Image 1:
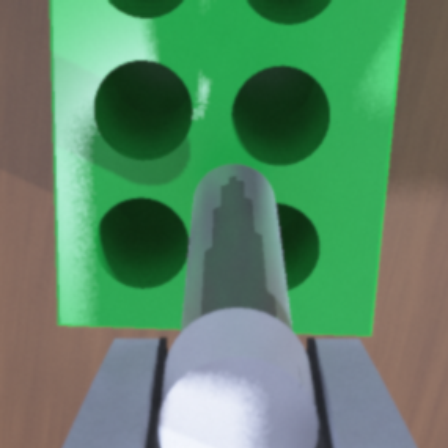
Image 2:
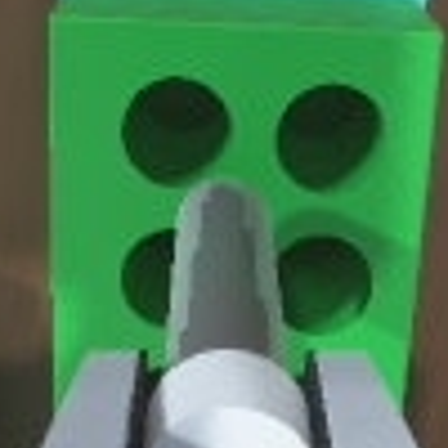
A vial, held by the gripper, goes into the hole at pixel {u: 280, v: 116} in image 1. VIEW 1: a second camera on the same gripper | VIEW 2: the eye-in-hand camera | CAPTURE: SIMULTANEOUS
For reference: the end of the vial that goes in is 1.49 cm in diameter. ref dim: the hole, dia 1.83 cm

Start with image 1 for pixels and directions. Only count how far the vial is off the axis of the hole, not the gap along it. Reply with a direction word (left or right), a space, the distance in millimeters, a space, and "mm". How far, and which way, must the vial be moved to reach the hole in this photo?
right 8.7 mm
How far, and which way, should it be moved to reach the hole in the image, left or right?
8.7 mm right
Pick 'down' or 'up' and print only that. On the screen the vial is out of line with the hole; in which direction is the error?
down
